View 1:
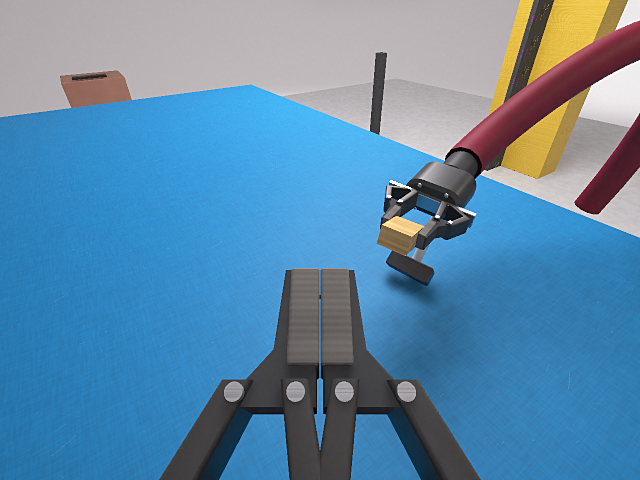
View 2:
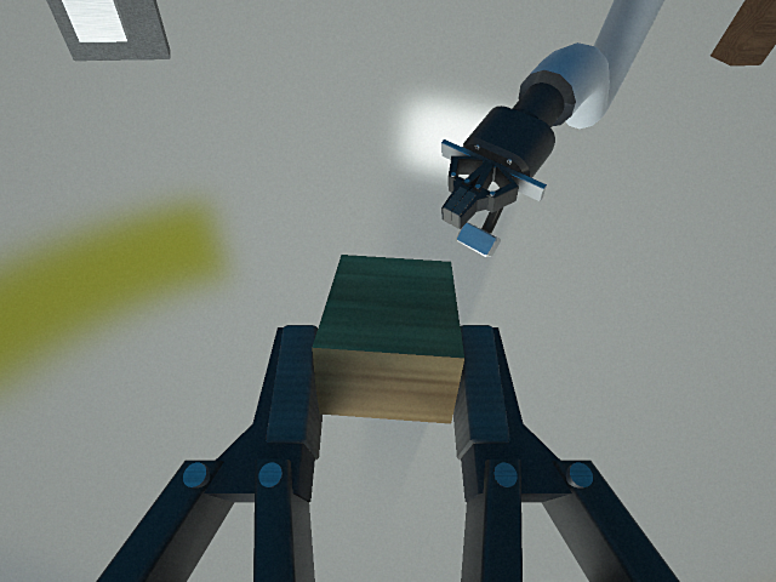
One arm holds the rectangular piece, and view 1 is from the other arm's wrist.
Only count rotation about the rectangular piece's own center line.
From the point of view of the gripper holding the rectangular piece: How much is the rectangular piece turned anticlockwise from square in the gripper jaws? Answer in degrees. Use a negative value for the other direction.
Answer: -2
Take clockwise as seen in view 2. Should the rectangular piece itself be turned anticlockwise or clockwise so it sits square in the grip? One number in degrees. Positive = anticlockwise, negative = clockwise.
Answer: 2
